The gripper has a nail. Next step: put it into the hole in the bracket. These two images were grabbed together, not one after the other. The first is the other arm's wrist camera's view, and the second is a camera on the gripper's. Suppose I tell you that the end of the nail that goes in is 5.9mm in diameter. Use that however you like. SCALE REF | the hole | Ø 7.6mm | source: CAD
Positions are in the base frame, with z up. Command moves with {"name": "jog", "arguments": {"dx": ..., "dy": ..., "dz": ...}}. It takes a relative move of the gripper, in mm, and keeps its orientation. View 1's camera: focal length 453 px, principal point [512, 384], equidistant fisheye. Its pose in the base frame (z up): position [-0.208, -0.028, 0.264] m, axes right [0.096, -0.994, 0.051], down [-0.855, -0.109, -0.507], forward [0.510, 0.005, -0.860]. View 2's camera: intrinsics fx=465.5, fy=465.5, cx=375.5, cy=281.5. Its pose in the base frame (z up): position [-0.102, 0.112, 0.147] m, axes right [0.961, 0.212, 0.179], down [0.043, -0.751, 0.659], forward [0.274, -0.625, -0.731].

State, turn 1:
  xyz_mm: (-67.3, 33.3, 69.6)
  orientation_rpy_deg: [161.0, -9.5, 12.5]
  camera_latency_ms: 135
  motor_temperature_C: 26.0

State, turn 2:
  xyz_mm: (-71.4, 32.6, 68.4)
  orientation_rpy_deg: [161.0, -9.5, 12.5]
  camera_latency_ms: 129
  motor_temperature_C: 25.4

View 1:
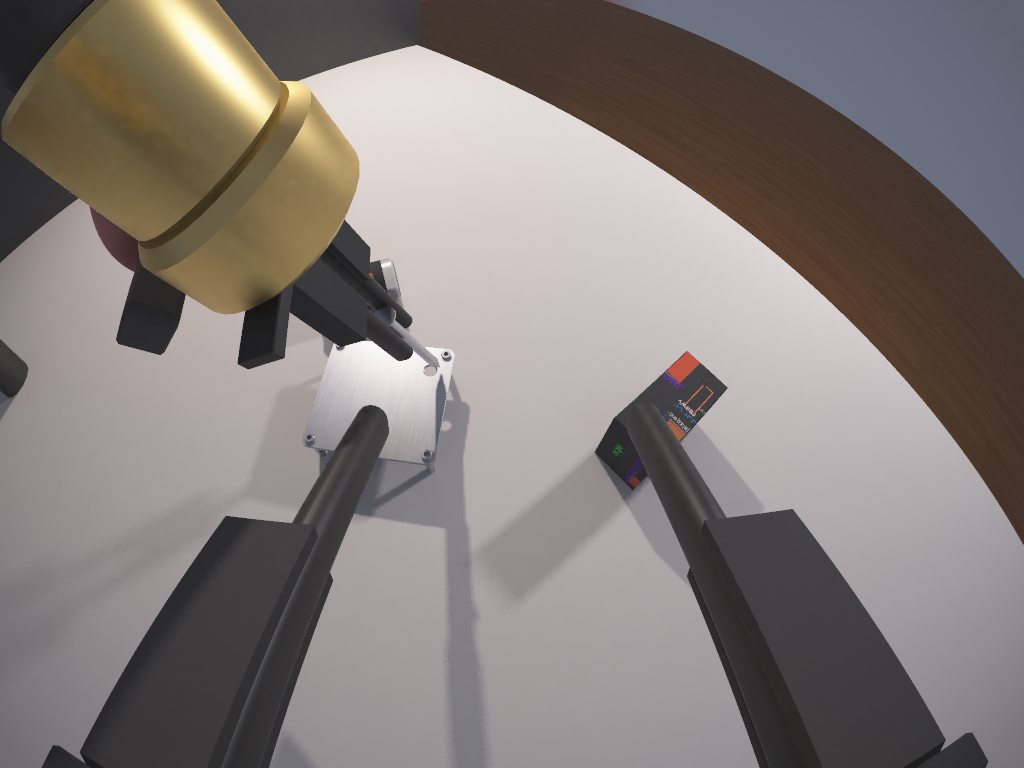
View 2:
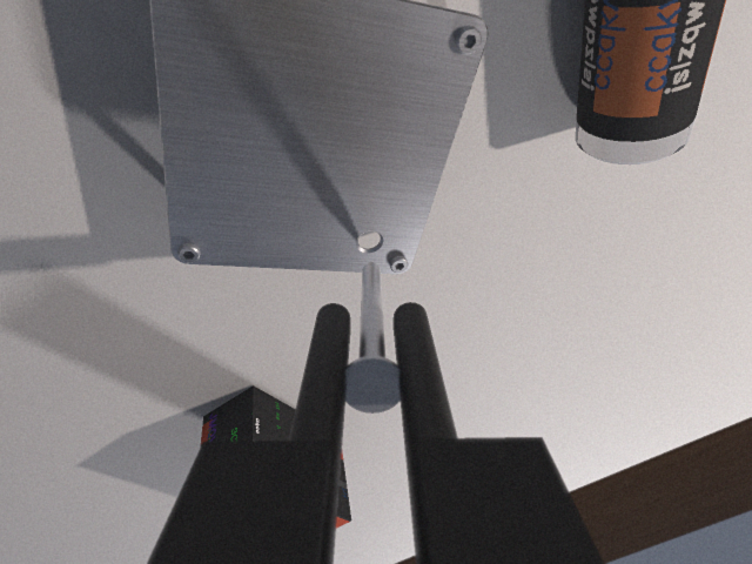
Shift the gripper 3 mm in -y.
{"name": "jog", "arguments": {"dx": 0.0, "dy": -3.0, "dz": 0.0}}

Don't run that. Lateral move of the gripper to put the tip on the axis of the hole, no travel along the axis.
{"name": "jog", "arguments": {"dx": -1.3, "dy": 6.0, "dz": 0.0}}
